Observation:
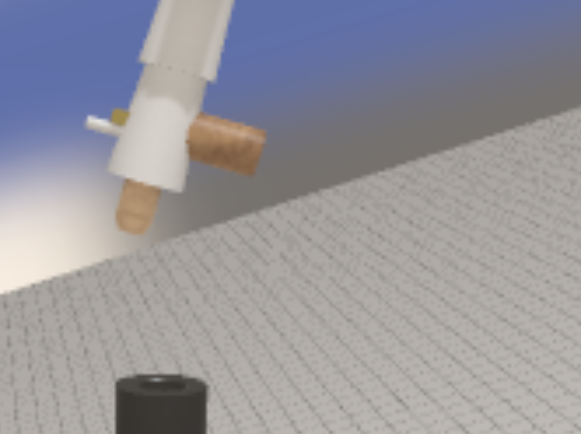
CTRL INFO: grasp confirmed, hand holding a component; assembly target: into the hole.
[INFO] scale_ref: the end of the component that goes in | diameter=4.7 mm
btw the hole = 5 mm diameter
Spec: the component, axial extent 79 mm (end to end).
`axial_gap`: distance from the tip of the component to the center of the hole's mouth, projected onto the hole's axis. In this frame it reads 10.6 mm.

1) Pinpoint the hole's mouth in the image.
(161, 384)

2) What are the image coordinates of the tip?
(129, 231)

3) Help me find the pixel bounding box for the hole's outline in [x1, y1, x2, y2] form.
[136, 378, 186, 390]

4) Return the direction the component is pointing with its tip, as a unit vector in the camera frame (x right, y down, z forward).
[-0.27, 0.93, 0.25]

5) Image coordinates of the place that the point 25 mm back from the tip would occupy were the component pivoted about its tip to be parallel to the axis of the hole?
(133, 20)

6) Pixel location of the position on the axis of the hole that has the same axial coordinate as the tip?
(164, 280)

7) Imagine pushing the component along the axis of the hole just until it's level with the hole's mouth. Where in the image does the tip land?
(128, 315)

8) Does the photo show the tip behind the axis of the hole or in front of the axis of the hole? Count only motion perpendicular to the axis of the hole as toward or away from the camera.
behind

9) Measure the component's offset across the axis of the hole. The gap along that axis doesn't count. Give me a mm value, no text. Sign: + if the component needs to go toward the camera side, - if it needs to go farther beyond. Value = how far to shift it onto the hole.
35.7

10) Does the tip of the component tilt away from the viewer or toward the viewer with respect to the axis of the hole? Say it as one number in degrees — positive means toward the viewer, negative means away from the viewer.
3

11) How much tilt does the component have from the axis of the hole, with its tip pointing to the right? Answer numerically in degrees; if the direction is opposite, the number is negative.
-15

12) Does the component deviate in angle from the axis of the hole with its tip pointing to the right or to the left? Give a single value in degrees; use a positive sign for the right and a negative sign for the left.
-15
